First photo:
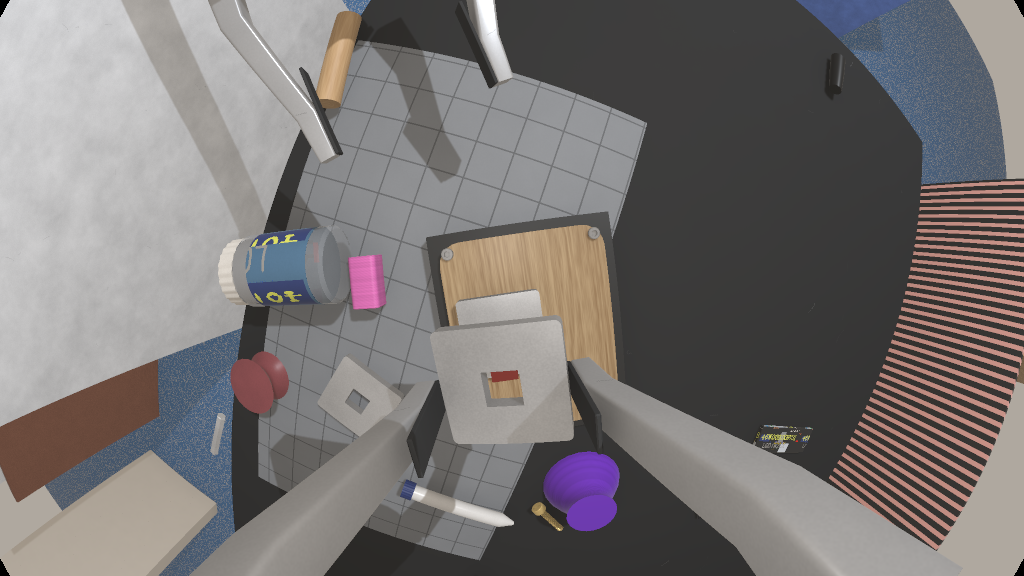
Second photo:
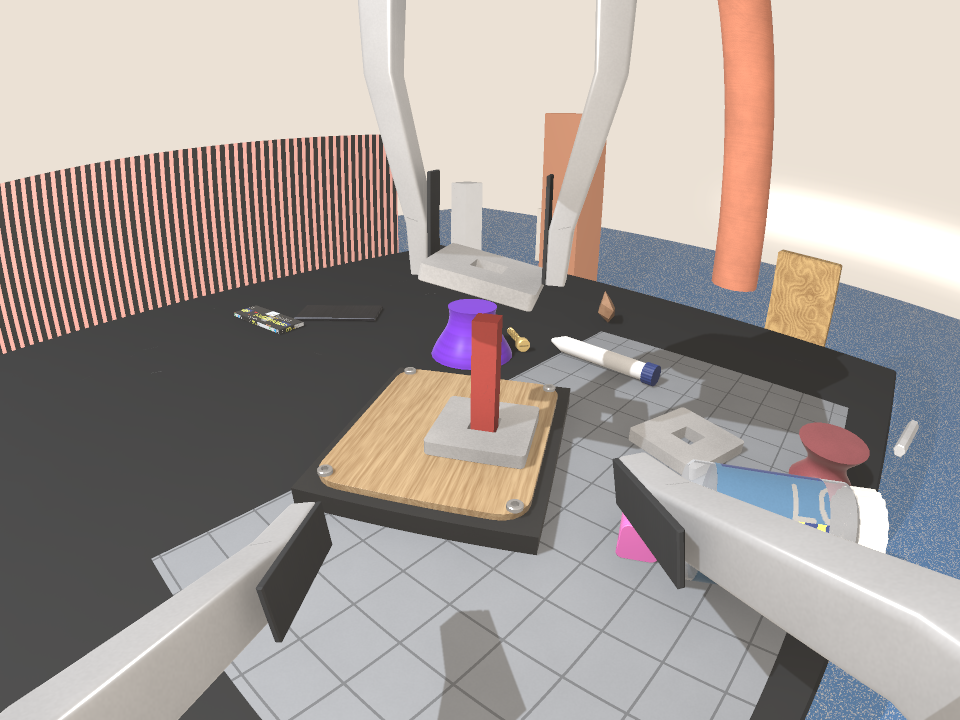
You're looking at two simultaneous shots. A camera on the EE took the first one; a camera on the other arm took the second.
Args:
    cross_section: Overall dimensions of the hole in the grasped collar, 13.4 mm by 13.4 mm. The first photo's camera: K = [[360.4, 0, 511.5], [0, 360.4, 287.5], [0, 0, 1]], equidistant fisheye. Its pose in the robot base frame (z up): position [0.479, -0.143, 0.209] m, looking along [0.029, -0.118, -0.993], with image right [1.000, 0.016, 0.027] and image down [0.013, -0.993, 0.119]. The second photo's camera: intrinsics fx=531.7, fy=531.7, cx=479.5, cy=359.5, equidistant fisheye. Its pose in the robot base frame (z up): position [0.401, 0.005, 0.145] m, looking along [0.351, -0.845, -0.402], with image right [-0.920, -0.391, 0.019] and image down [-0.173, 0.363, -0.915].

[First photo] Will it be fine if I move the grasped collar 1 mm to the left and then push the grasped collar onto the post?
No. Tilt the grasped collar's tail end 11.5° to the right and 2.6° toward the viewer, pivoting on its leading end. Then make that move, and push it straight on.
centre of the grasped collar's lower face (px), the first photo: [506, 381]
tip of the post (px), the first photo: [503, 368]
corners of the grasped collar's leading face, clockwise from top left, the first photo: [435, 327], [561, 314], [574, 430], [459, 435]
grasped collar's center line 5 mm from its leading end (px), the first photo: [503, 387]
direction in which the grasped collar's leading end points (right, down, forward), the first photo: [0.17, -0.16, 0.97]
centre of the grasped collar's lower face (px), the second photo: [485, 281]
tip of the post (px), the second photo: [487, 318]
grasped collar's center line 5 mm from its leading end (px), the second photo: [488, 270]
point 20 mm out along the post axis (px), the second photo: [488, 272]
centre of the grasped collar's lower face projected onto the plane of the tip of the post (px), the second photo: [484, 318]
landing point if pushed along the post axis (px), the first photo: [505, 366]
